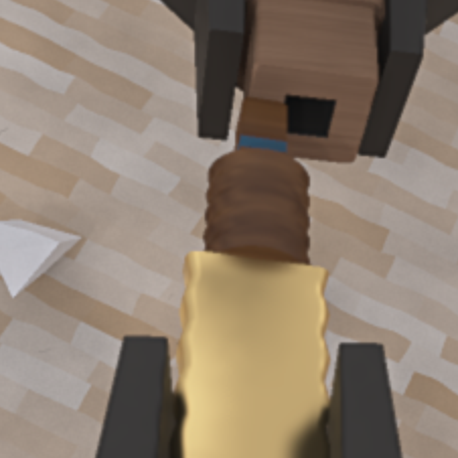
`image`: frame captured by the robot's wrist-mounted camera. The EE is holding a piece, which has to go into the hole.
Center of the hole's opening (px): (307,116)
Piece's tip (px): (260,111)
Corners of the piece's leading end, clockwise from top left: (247,96), (279,101), (273,125), (242,120)
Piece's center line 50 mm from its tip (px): (250,432)
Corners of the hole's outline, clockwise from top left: (285,94), (336,100), (327,137), (278,132)
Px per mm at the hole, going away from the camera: 5.6

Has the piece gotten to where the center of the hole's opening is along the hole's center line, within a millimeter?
Yes
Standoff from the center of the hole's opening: 0.2 mm
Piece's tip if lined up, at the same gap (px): (307,117)
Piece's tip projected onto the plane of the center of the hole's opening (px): (260,110)

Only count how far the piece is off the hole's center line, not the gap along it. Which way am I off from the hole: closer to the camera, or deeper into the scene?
Closer to the camera.

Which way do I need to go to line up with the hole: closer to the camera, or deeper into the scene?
Deeper into the scene.

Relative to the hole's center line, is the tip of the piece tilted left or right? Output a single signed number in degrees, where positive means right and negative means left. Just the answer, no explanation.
0

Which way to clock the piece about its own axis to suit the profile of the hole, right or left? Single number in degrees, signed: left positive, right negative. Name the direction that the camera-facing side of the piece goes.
3

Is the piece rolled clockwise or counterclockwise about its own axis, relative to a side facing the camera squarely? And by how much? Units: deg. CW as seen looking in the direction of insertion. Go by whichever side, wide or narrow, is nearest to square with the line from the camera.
Clockwise, 9 degrees
